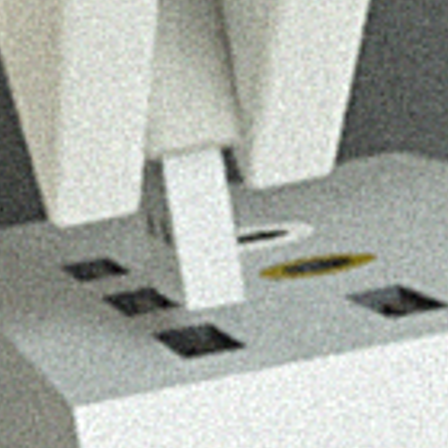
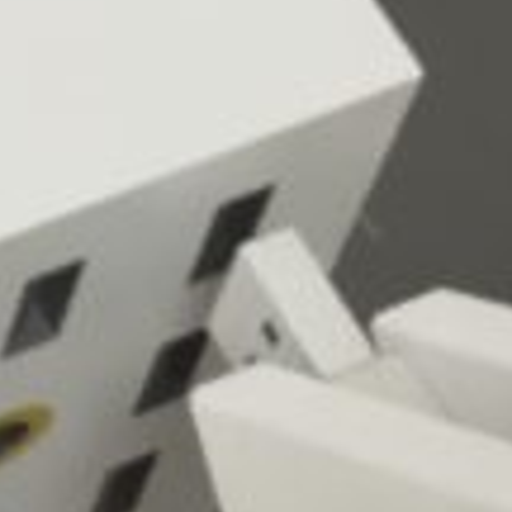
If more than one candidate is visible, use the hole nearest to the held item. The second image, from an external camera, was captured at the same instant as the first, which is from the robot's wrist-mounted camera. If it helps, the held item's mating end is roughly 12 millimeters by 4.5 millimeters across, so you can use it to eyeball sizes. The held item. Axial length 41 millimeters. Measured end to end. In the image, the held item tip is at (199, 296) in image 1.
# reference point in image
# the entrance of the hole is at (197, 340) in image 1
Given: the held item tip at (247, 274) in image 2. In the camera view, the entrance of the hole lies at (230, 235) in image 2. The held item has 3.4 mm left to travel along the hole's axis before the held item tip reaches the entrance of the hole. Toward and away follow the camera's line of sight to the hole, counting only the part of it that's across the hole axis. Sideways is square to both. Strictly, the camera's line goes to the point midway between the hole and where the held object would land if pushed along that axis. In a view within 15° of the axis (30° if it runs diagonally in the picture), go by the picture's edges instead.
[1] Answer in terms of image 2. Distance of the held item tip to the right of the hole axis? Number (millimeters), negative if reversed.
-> -0.5

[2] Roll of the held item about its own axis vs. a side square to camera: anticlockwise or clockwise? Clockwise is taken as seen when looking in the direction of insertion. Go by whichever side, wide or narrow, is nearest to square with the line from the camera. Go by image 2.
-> Clockwise
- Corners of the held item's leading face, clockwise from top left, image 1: (154, 291), (209, 280), (247, 302), (188, 313)
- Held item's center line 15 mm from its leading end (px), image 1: (165, 105)
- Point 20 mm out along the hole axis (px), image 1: (153, 86)
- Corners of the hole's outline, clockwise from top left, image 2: (218, 204), (278, 181), (241, 265), (183, 288)
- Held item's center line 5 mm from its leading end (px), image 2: (284, 331)
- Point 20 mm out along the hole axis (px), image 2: (378, 466)
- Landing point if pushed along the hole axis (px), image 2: (223, 236)
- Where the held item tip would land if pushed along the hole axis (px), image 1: (206, 339)
